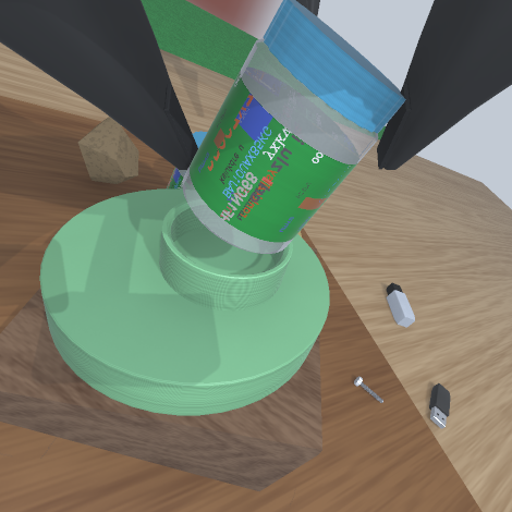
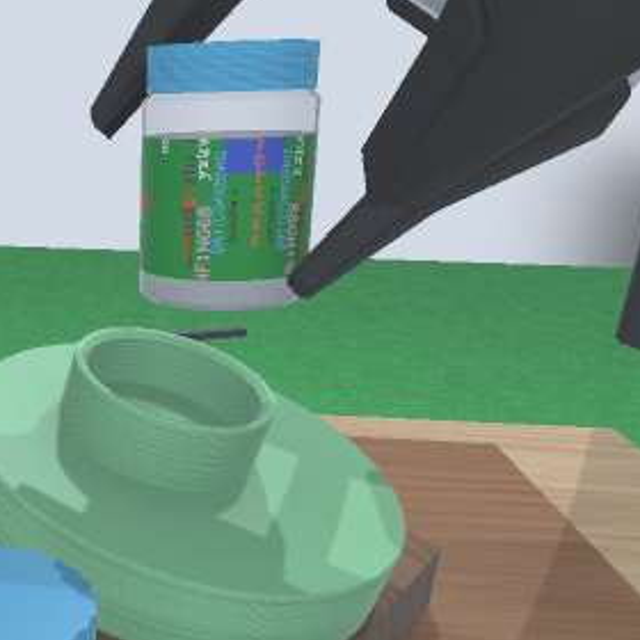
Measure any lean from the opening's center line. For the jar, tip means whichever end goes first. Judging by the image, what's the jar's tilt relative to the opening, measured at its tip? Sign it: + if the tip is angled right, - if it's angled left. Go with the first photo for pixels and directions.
-18°

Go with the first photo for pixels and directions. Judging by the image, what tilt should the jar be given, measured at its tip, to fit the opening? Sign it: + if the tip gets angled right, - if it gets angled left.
18°

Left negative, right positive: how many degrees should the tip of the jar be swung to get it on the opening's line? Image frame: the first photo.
18°

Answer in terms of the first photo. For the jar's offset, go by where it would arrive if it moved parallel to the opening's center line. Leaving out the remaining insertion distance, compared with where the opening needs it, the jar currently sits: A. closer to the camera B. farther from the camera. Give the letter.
A

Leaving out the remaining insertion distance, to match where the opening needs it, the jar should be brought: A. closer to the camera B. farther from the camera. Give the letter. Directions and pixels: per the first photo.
B

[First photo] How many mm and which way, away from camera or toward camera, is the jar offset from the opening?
15.6 mm toward the camera.
